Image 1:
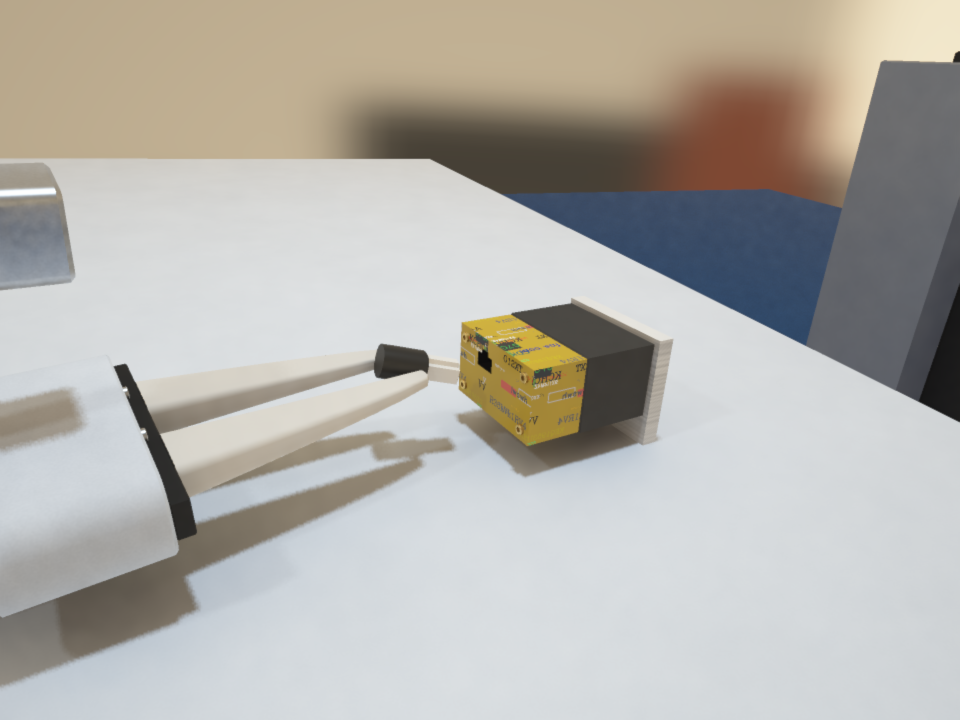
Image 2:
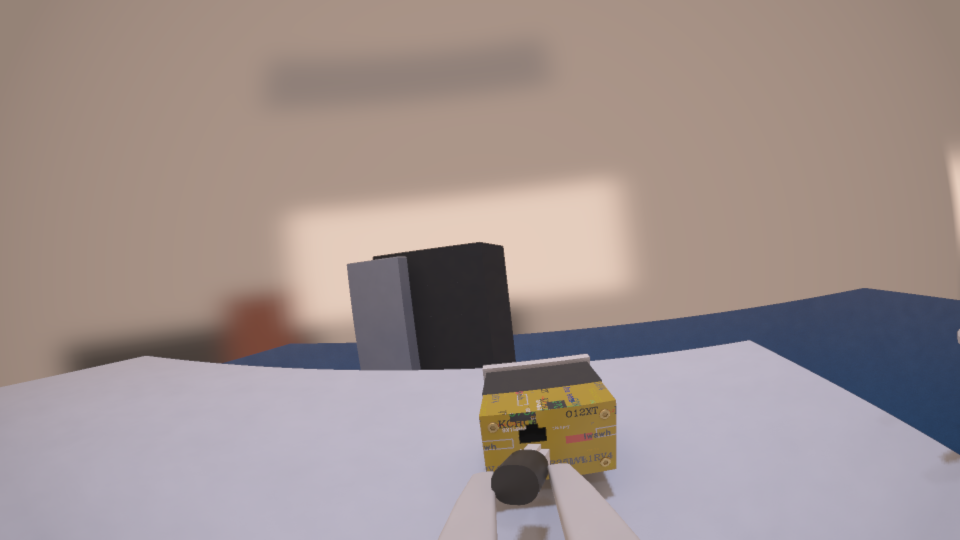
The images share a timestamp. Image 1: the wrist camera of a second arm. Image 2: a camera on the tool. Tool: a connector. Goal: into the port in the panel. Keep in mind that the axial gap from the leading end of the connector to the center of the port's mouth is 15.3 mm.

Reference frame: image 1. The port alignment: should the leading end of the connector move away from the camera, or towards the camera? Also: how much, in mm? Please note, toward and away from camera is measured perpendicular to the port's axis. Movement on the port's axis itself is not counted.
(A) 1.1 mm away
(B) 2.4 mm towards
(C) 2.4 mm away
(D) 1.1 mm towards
D

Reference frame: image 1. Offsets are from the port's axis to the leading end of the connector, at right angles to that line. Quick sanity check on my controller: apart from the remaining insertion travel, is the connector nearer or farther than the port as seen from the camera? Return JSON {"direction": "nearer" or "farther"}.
{"direction": "farther"}

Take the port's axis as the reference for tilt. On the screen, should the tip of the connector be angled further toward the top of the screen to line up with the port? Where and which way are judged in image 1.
Yes

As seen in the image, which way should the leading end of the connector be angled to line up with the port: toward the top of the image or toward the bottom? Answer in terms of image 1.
top

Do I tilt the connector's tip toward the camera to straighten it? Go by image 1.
No.

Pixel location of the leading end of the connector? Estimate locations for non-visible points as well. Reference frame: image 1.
[455, 372]

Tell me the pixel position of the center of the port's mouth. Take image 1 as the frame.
[484, 362]

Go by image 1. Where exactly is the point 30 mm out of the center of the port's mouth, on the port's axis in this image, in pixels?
[425, 373]

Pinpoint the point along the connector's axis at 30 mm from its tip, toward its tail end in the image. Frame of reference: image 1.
[390, 362]

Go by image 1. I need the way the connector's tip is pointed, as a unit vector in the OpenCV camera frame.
[0.91, 0.15, 0.38]

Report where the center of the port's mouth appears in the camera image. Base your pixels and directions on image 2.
[532, 435]

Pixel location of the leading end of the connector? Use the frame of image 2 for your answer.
[535, 456]

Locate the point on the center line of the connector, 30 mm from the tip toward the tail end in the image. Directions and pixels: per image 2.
[518, 480]

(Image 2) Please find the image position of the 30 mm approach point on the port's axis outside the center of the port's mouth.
[537, 470]

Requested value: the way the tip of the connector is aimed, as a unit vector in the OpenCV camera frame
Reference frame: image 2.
[0.31, 0.20, 0.93]

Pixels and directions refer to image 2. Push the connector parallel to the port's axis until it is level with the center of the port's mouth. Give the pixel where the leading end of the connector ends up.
[533, 440]

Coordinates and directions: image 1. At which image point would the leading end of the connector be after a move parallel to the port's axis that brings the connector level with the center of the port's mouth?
[484, 366]
